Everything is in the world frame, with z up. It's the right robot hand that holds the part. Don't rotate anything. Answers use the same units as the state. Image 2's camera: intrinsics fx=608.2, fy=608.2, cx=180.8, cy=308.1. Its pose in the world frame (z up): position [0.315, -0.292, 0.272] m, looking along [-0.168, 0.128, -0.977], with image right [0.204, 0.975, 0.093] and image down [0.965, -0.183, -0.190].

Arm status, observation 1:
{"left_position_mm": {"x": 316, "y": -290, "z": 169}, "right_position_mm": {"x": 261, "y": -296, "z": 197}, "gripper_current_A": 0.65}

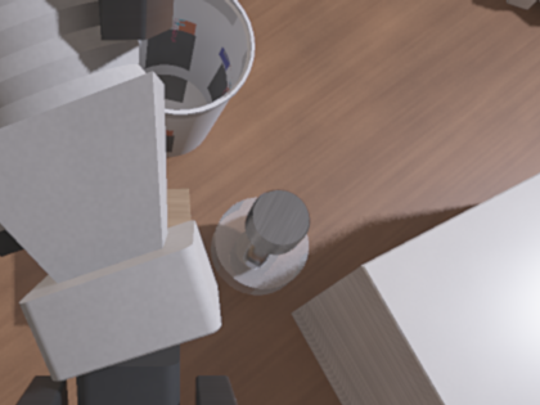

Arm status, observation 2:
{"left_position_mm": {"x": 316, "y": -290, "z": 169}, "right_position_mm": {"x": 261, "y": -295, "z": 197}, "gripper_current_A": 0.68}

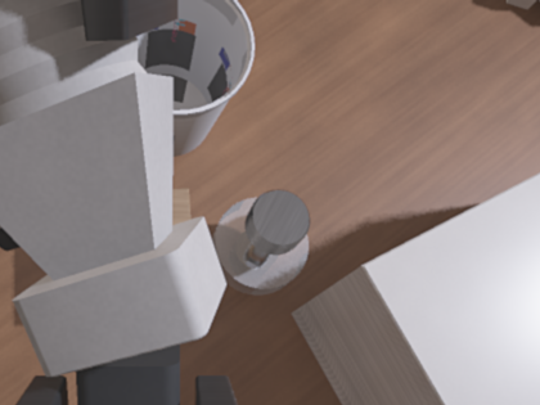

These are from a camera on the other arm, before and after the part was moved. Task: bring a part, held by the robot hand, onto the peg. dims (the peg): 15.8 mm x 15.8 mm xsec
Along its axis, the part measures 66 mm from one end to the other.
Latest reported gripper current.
0.68 A
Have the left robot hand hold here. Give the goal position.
{"x": 316, "y": -290, "z": 169}
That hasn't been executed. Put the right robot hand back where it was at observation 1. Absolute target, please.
{"x": 261, "y": -296, "z": 197}
